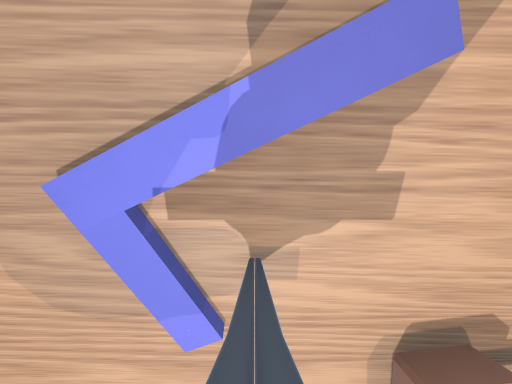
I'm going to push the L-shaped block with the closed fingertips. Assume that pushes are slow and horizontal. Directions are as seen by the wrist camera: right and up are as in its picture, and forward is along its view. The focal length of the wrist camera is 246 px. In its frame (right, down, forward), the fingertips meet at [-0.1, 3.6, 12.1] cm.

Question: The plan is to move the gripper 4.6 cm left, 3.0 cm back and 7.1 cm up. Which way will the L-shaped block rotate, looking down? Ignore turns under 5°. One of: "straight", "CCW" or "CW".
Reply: straight

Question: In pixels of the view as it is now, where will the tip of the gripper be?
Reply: [131, 95]

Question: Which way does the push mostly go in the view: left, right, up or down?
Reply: up

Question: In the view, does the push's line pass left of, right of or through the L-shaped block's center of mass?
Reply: Through it
